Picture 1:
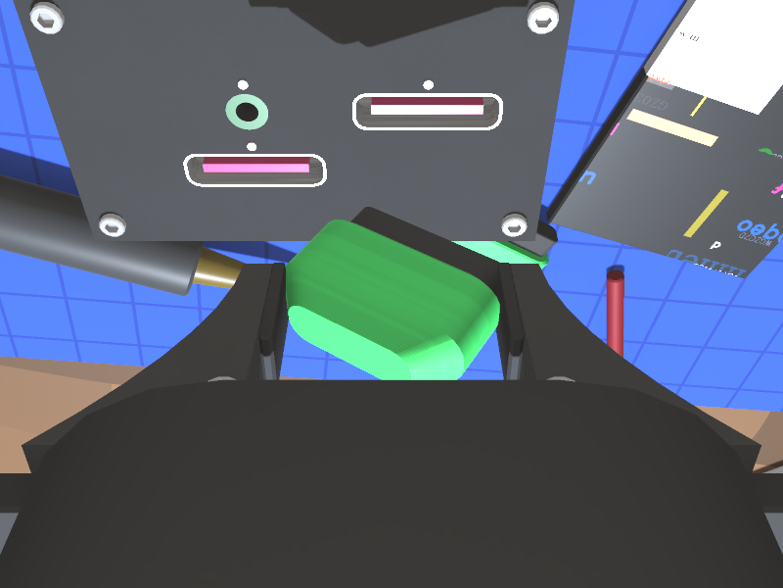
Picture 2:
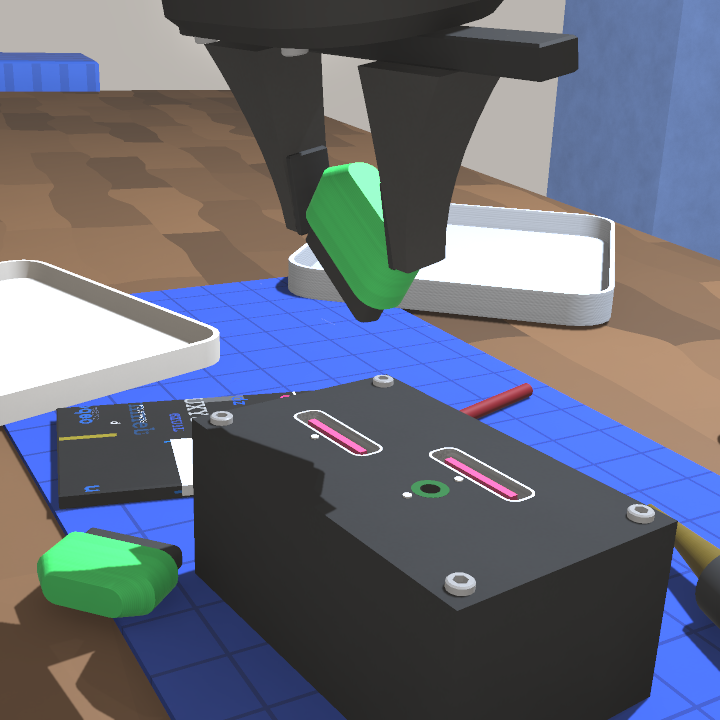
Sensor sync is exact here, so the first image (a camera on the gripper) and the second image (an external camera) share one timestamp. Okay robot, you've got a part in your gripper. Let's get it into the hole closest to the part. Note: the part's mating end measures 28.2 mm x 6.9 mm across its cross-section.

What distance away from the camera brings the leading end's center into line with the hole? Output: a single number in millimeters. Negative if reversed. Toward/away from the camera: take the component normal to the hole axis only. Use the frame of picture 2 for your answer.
0.3
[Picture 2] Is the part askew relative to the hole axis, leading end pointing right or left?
left
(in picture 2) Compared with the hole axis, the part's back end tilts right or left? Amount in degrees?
right, 19°
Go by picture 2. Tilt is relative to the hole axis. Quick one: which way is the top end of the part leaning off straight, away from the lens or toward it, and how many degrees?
Toward the lens, 27°
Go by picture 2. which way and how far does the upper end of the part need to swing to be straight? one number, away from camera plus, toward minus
+27°
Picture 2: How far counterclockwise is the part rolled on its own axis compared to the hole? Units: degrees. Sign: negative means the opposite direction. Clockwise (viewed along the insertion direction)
0
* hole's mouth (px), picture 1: [427, 112]
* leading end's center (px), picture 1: [432, 247]
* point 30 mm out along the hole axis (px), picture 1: [432, 211]
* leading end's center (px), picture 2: [341, 278]
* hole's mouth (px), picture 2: [336, 431]
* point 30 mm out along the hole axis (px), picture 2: [340, 316]
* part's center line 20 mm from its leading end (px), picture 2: [372, 215]
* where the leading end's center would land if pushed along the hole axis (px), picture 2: [336, 432]
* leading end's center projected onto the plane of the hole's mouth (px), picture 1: [426, 111]
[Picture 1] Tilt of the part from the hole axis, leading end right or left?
right
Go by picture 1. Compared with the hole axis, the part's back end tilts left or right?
left
